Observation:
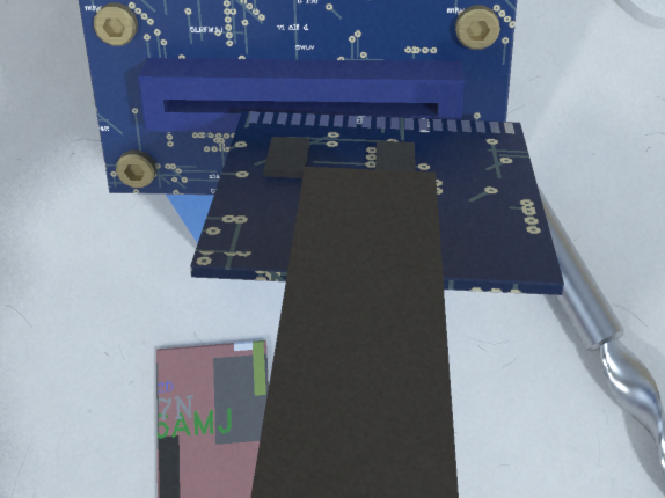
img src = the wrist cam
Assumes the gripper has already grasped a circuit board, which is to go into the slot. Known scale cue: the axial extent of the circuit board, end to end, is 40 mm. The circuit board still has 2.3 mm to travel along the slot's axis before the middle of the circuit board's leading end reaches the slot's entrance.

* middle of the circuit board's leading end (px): (380,121)
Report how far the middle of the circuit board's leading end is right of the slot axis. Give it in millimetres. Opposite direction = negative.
+12
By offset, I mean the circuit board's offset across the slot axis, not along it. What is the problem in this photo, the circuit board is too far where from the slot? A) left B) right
B
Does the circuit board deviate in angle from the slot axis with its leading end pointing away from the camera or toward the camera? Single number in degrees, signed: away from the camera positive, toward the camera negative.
+2
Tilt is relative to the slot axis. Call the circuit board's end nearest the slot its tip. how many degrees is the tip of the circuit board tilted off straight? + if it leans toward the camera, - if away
-2°
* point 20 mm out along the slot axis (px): (286,178)
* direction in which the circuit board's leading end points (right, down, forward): [0.06, -0.48, 0.88]
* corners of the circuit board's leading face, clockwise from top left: (243,110), (519,121), (517,131), (243,120)
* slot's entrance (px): (300,107)
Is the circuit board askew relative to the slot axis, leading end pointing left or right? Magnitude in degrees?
0°
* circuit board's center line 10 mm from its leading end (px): (379,153)
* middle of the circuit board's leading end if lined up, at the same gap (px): (298,115)
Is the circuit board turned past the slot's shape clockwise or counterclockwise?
clockwise
